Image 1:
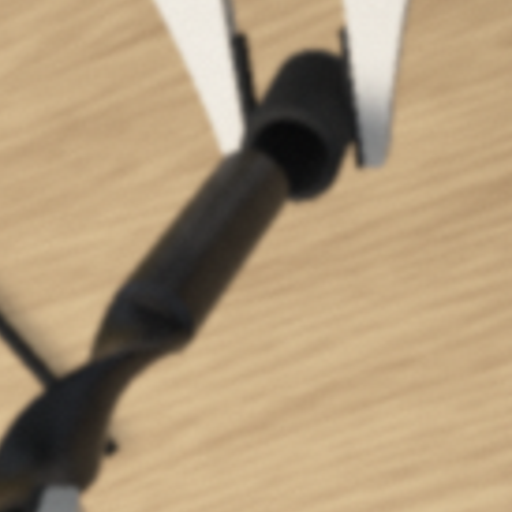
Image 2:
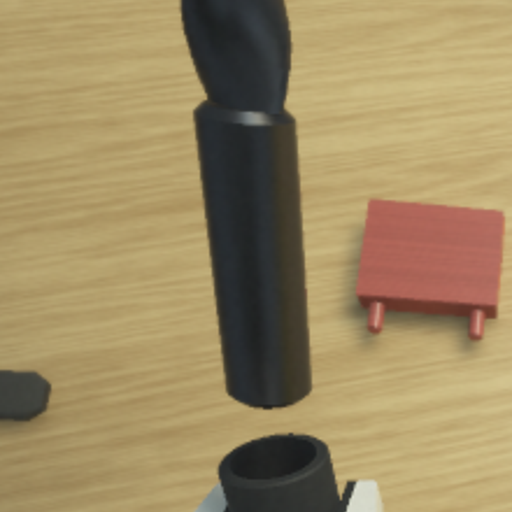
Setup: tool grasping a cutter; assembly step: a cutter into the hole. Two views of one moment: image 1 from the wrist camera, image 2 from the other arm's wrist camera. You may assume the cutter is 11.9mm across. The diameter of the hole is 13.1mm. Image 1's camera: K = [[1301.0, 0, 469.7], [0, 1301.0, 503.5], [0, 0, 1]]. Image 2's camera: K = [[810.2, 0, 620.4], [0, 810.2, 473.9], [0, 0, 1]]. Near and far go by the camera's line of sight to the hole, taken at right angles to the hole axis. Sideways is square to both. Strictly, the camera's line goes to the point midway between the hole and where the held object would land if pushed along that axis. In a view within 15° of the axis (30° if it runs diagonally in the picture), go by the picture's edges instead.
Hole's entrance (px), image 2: (273, 457)
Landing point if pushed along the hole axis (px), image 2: (288, 463)
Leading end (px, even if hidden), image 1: (254, 181)
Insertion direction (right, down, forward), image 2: [0.00, 0.85, 0.53]
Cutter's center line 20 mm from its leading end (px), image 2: (258, 263)
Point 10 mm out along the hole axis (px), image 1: (276, 184)
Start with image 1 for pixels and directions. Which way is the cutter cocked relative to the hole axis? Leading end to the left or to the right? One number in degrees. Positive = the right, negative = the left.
6
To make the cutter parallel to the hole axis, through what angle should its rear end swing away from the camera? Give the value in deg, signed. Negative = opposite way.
-6
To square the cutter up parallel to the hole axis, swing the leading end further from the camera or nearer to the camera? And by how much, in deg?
6° further
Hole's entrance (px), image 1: (290, 156)
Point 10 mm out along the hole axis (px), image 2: (259, 401)
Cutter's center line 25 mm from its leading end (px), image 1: (192, 265)
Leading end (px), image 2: (270, 394)
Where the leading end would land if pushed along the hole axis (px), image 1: (271, 148)
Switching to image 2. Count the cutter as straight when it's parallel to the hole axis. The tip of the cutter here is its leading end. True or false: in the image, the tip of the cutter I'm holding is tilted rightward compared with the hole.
False
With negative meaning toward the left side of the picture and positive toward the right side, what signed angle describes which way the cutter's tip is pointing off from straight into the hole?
-8°
